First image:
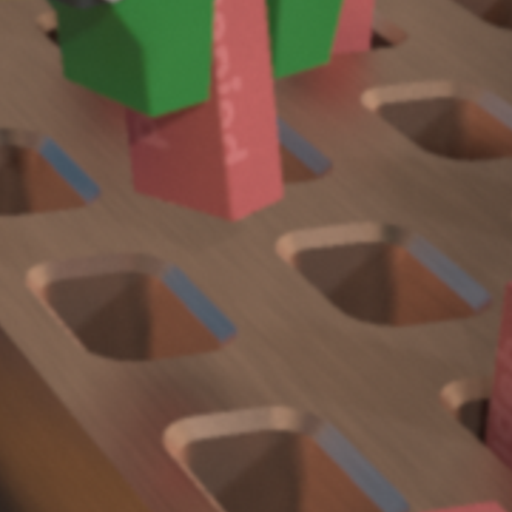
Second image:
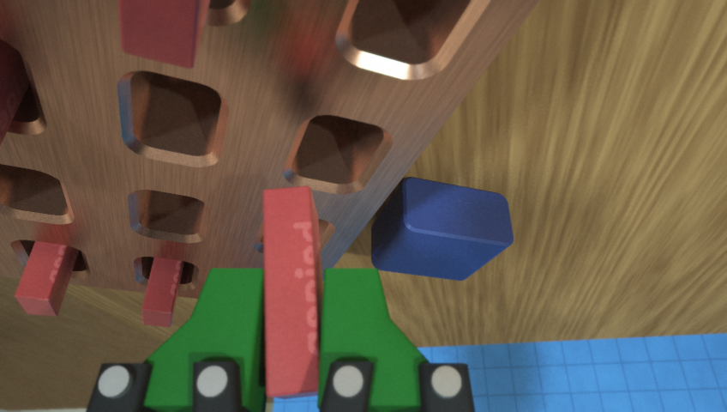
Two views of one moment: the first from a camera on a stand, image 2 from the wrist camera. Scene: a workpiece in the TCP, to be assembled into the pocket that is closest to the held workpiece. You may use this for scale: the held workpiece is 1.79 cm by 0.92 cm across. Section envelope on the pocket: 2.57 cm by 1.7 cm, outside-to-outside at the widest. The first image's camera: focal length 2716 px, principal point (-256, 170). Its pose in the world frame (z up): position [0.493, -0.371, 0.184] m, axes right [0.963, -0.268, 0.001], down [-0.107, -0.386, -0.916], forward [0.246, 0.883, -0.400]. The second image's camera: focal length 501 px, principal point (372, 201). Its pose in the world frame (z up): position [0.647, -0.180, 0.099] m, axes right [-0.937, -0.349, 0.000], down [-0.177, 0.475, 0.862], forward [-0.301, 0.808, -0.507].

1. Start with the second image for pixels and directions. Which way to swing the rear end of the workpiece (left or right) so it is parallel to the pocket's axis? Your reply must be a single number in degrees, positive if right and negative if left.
-7
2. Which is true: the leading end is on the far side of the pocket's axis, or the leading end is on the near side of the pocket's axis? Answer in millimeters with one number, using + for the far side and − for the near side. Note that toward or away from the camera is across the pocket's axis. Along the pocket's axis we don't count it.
-3.2
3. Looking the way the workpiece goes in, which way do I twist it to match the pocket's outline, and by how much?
Clockwise, 20°
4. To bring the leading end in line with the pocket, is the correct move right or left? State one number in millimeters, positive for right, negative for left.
8.5
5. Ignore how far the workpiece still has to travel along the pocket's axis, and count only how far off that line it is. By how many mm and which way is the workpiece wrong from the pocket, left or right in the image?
8.5 mm left
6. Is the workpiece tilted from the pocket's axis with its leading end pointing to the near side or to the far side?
near side
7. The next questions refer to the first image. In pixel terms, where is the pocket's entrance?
(129, 304)
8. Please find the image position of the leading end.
(207, 195)
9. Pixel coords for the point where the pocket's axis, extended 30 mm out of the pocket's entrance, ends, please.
(143, 83)
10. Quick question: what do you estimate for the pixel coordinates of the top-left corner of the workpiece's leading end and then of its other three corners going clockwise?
(131, 192), (183, 169), (286, 198), (233, 223)
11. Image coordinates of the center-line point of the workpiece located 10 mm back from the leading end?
(199, 120)
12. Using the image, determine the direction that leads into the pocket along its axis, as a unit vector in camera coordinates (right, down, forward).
[0.00, 0.92, 0.40]
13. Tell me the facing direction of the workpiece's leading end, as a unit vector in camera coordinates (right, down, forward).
[0.16, 0.92, 0.35]
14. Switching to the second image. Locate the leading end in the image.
(292, 204)
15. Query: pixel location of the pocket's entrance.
(335, 159)
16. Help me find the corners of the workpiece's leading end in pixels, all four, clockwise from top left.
(261, 188), (310, 184), (318, 218), (277, 221)
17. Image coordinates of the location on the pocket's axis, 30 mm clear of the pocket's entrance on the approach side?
(329, 282)
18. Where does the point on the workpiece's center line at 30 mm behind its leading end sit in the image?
(298, 354)
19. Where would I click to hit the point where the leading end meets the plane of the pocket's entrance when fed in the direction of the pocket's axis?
(297, 147)
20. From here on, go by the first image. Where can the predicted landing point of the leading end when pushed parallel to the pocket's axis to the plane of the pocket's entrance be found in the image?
(199, 300)
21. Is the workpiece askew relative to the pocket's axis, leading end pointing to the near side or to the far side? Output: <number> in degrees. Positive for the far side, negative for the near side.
-1
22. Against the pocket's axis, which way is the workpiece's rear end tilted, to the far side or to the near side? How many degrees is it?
far side, 1°
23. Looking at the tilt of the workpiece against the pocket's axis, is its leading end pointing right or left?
right
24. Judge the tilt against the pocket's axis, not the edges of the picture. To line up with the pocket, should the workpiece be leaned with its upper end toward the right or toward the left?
Its upper end should be leaned toward the right.
